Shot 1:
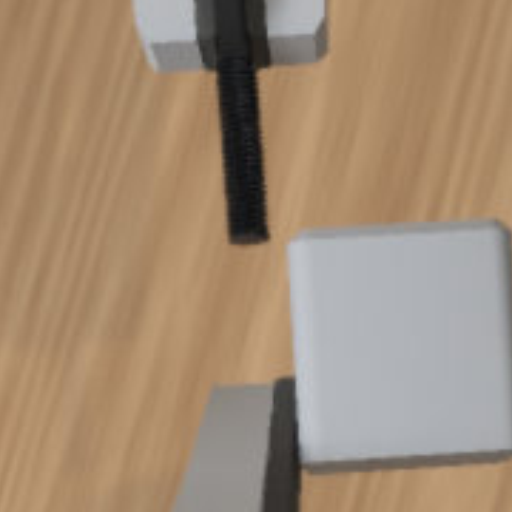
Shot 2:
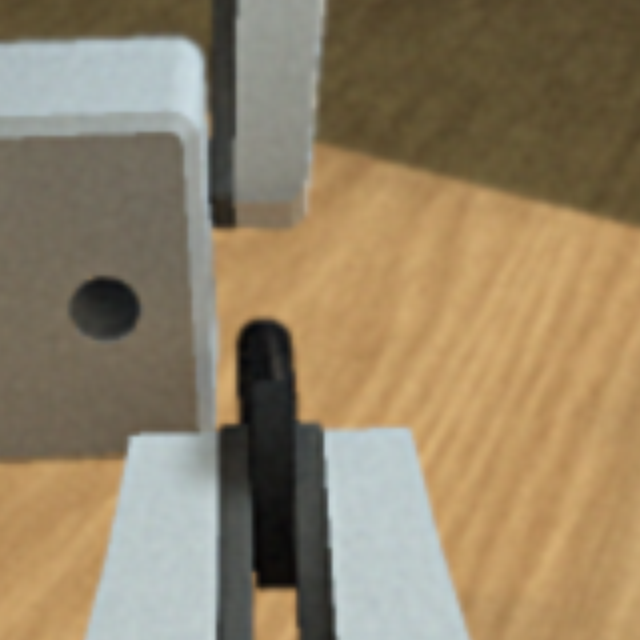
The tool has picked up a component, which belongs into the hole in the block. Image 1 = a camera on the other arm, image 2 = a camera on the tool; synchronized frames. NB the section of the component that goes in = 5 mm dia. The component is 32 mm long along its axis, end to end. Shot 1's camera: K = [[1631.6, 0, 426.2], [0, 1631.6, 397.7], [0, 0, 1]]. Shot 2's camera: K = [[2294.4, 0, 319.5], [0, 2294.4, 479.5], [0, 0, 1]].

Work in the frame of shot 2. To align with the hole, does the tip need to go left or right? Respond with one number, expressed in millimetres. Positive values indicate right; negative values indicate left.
-13.9

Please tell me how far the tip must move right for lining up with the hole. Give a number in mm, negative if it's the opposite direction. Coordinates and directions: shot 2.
-13.9

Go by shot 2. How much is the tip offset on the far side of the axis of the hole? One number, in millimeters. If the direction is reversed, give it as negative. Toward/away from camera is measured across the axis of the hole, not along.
1.0

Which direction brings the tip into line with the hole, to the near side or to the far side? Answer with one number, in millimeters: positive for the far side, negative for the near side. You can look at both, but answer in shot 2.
-1.0

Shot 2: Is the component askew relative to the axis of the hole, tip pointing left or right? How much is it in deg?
1° left
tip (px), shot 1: (249, 241)
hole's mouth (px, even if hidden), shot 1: (371, 252)
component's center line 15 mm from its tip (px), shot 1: (239, 112)
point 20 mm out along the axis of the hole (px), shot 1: (360, 77)
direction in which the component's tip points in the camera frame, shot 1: [0.08, 0.99, -0.11]
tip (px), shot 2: (264, 341)
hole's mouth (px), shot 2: (105, 310)
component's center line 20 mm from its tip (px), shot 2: (269, 446)
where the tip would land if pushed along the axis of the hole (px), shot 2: (263, 330)
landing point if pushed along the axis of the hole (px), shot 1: (250, 263)

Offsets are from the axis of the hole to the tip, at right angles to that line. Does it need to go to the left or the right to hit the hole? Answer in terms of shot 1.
right

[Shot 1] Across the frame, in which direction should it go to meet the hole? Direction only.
right
